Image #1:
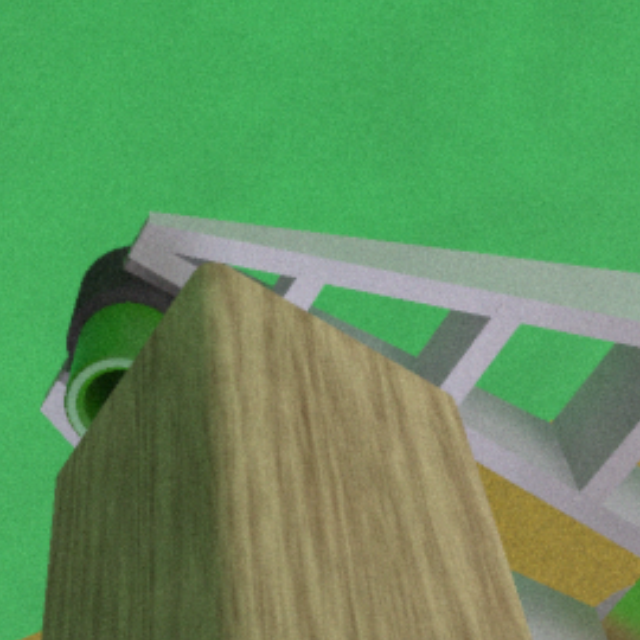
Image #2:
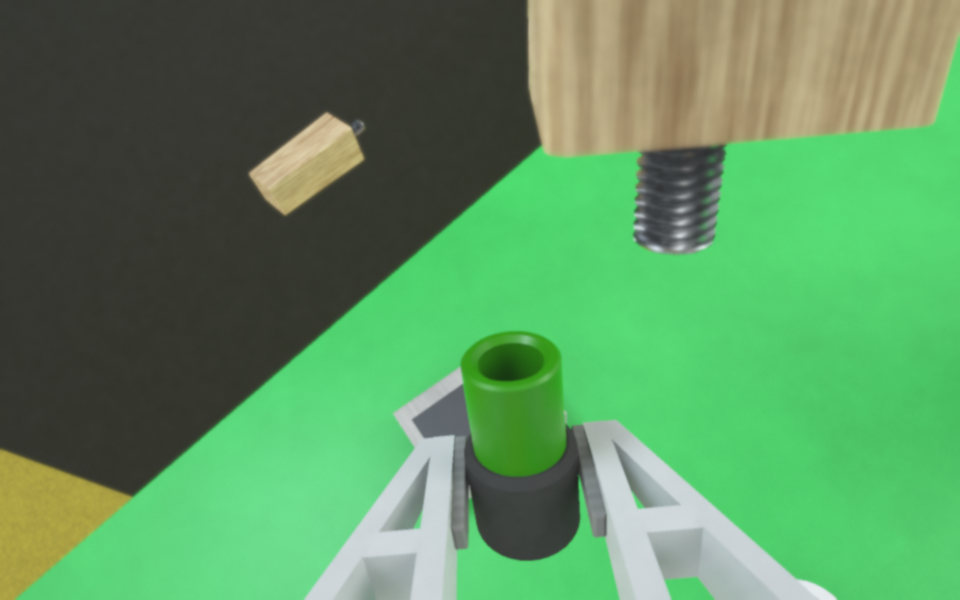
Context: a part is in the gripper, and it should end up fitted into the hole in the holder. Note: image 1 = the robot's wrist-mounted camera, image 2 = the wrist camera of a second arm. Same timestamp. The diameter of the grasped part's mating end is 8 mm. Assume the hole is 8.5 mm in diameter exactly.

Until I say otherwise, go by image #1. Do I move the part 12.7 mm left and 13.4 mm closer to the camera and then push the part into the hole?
No. That move goes the wrong way. Swing the part's tail end 2.3° left, pivoting on its tip. Move the part 12.7 mm left and 13.4 mm farther from the camera. Then push it straight in.

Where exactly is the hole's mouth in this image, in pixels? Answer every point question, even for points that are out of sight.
(120, 406)

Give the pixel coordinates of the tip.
(245, 377)

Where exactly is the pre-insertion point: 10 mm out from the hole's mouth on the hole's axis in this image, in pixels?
(112, 451)

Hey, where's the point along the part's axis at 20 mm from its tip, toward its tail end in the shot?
(257, 488)

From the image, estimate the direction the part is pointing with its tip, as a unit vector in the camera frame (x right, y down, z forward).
[0.01, -0.46, 0.89]

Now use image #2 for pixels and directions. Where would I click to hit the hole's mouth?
(510, 356)

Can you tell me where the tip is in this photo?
(672, 239)

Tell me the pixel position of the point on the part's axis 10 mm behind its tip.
(681, 139)

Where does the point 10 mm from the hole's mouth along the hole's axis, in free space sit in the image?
(502, 286)

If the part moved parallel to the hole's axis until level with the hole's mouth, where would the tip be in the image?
(665, 370)

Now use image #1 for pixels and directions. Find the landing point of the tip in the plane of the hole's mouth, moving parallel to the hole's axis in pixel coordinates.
(244, 307)
